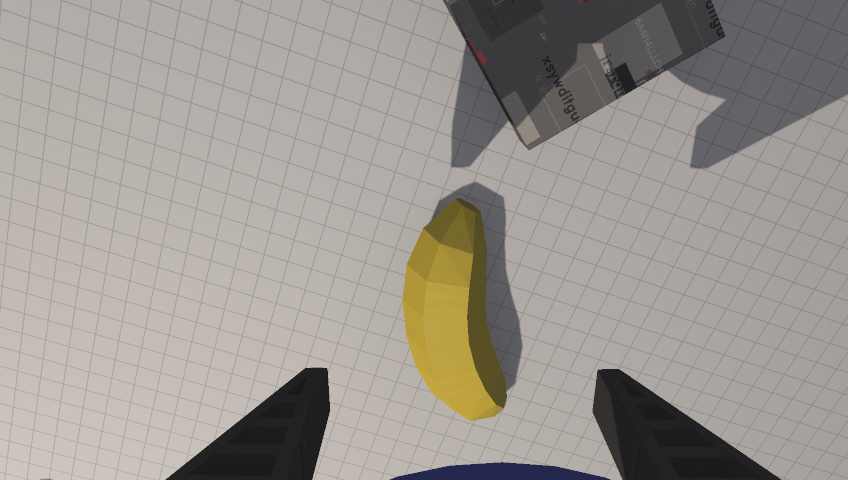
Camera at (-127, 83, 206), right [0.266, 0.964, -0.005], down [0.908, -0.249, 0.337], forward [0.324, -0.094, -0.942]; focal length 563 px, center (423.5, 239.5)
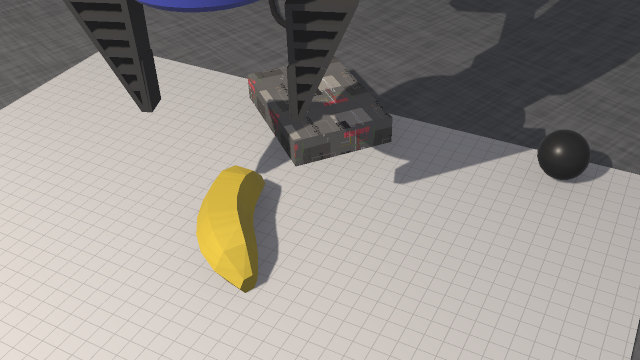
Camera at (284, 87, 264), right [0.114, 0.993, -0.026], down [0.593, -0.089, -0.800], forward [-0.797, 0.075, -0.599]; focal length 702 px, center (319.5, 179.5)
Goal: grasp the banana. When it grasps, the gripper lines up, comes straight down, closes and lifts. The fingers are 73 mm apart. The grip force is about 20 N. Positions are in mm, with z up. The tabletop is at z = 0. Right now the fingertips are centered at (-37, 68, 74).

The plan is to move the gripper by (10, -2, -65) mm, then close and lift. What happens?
It's held firmly, and lifts cleanly.
